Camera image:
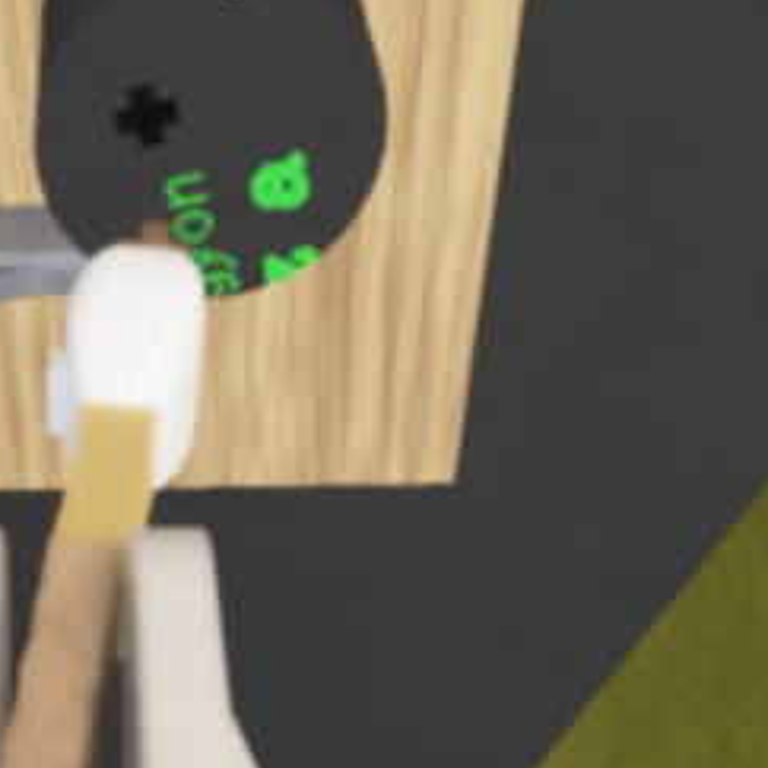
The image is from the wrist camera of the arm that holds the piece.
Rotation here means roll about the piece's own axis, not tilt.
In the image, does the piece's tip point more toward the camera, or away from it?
Away
